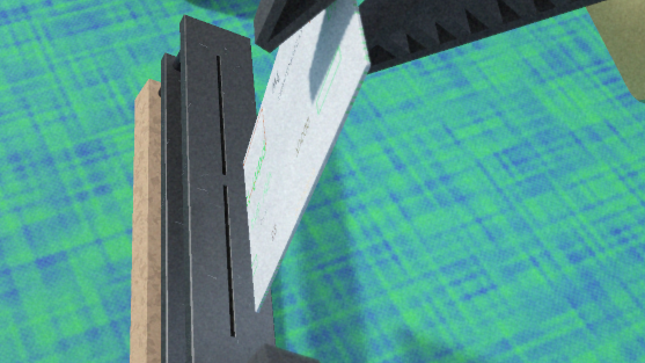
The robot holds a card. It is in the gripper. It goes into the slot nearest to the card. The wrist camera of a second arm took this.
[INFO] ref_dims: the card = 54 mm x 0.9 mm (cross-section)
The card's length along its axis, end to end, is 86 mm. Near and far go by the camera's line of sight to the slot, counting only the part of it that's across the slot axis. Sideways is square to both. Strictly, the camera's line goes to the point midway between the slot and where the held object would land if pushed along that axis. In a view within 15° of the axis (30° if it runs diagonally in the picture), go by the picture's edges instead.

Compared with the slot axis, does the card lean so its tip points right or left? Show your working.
Tip at x=250, y=233
50 mm back along its center line: x=297, y=105
If it were straight, that would be at x=346, y=120
The difference has a component of 46.4 px left
At about 4.24 px/mm, that's 46.4 / 4.24 = 10.9 mm
Its rear end leans asin(10.9 / 50) = 13° that way, so its tip points right
Answer: right
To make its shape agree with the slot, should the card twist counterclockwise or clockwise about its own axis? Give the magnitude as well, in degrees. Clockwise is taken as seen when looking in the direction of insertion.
0 degrees
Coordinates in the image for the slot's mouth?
x=229, y=256
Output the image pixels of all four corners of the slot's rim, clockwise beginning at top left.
x=223, y=187, x=227, y=188, x=235, y=333, x=231, y=332
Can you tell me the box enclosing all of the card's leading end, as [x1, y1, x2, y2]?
[243, 165, 258, 308]
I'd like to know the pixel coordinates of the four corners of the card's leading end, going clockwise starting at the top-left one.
x=243, y=165, x=246, y=166, x=258, y=308, x=255, y=308
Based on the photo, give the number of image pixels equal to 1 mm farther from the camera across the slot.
2.4
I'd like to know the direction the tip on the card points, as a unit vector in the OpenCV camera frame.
[-0.20, 0.49, 0.85]
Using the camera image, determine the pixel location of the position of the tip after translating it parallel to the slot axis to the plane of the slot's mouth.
x=231, y=255
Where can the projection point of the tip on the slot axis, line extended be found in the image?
x=247, y=234
